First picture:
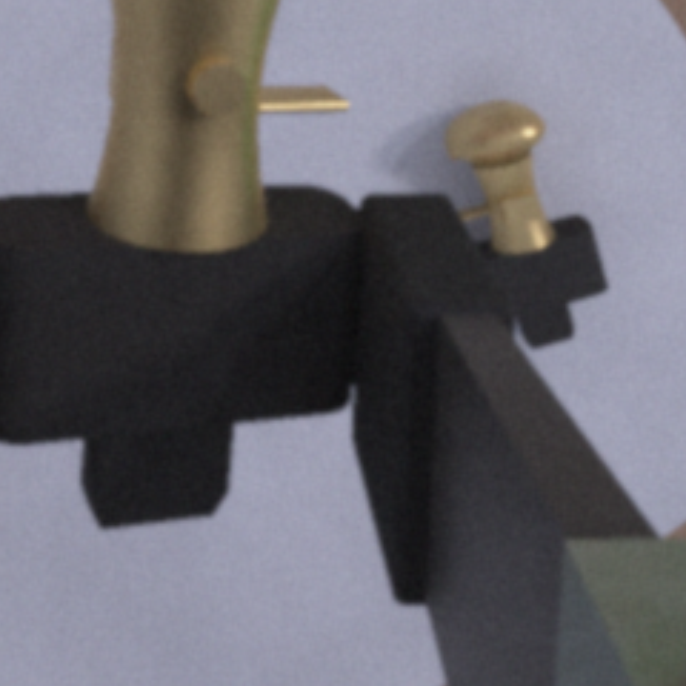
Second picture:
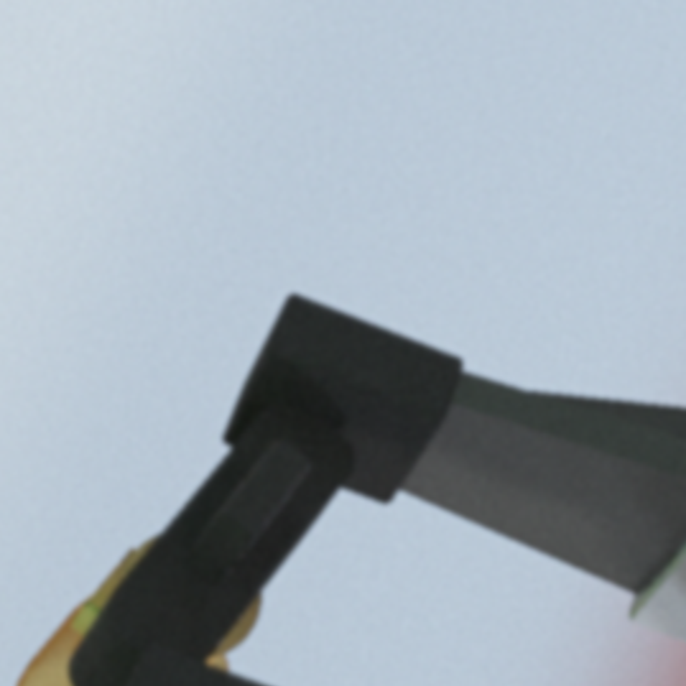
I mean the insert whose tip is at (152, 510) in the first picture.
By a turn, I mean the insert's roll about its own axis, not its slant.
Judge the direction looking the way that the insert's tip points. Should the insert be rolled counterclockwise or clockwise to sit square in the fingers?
clockwise
